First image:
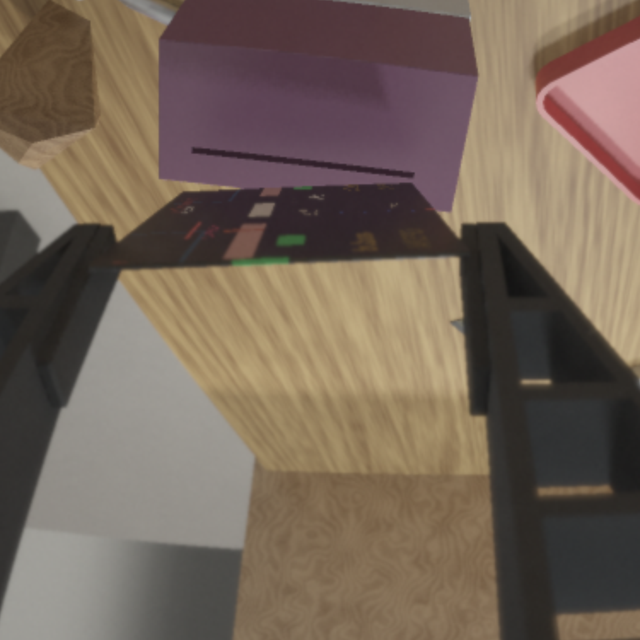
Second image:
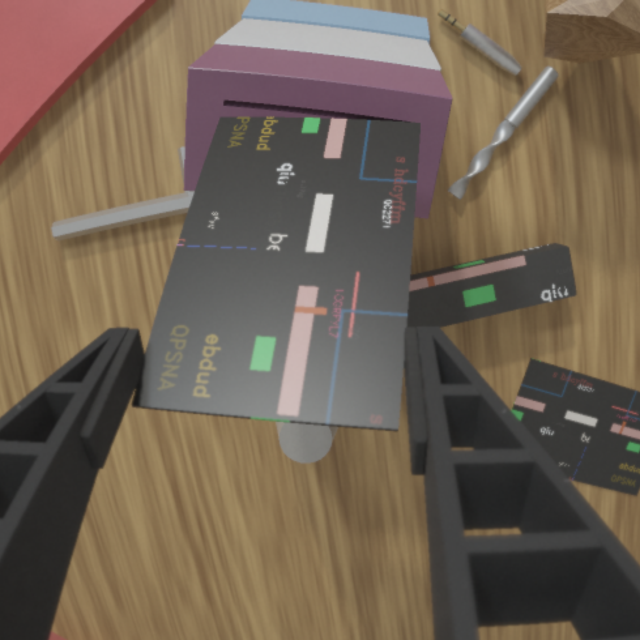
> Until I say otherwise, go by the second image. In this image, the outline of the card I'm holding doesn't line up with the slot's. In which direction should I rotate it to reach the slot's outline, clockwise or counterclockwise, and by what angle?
Clockwise, 8°.
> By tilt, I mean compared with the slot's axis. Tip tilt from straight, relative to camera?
25° toward the camera.
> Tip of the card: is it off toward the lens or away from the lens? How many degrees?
Toward the lens, 25°
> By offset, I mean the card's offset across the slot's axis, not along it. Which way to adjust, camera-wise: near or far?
Far.
